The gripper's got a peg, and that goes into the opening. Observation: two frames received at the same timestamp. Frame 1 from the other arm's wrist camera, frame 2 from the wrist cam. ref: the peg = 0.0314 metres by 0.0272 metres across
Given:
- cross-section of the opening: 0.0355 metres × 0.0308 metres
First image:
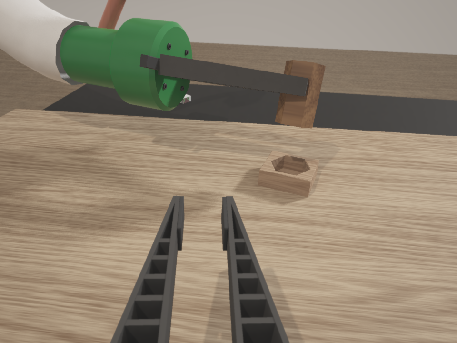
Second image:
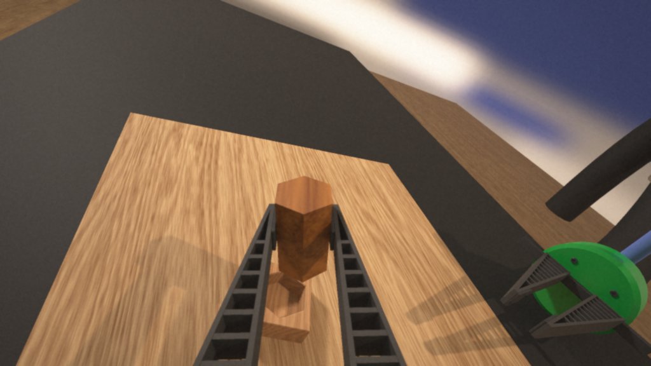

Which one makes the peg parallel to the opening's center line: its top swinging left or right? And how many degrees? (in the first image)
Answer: Left, 4°
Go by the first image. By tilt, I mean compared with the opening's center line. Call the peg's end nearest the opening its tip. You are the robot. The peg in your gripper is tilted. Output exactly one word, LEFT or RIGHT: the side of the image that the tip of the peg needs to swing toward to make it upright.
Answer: RIGHT
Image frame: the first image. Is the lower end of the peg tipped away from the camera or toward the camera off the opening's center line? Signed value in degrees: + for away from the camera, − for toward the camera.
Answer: -19
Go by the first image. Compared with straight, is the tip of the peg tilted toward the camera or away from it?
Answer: The tip is tilted 19° toward the camera.
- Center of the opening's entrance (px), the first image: (290, 164)
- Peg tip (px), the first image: (293, 124)
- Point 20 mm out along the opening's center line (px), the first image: (292, 144)
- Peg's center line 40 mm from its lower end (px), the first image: (303, 75)
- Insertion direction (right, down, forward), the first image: [-0.02, 0.86, 0.52]
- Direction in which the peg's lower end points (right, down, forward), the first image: [-0.15, 0.96, 0.23]
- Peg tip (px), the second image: (303, 259)
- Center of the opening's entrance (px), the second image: (283, 292)
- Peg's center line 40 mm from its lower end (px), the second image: (303, 207)
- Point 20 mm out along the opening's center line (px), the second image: (293, 275)
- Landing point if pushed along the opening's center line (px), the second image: (283, 294)
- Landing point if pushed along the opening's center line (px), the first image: (288, 164)
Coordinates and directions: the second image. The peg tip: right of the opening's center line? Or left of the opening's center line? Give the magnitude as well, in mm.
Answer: Right, 0.8 mm
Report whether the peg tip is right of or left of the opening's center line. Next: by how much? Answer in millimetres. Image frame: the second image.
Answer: Right, 0.8 mm
